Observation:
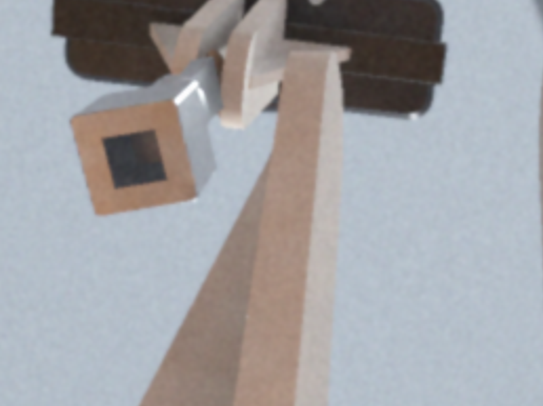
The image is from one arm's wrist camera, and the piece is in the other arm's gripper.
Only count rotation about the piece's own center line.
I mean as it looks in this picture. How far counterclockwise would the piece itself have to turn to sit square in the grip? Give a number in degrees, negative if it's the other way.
-17

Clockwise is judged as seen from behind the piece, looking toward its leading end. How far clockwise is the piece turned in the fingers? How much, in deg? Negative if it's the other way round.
17
